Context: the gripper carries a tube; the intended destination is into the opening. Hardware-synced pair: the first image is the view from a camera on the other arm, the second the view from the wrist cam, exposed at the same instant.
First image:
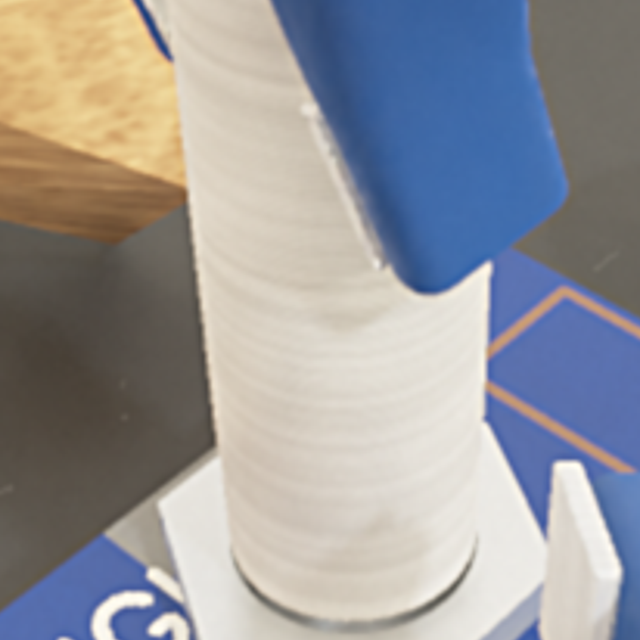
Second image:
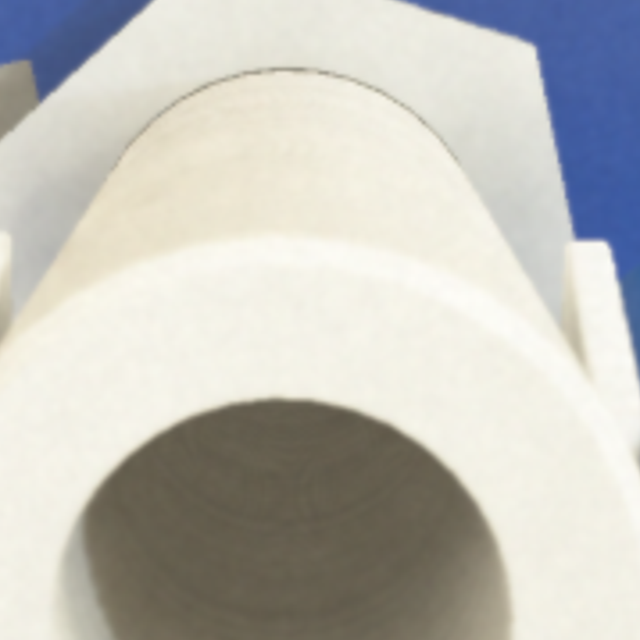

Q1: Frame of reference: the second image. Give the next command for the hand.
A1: It's lined up and straight, so guide it straight in.
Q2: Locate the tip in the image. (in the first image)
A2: (352, 521)
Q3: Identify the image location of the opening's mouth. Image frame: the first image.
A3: (353, 534)
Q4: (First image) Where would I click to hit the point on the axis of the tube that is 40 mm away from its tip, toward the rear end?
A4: (342, 250)
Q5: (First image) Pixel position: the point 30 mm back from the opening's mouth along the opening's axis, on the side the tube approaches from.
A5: (346, 342)
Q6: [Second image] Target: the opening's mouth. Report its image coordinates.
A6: (287, 267)
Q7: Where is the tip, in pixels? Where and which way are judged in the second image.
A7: (287, 271)
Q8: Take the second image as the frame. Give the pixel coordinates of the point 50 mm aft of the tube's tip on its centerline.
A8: (285, 390)
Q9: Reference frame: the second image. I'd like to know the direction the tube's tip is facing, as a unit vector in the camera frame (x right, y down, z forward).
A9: [-0.01, -0.13, 0.99]
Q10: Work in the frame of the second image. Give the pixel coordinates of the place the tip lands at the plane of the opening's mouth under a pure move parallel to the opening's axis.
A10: (287, 267)
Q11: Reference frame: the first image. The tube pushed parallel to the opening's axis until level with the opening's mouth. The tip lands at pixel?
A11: (352, 534)
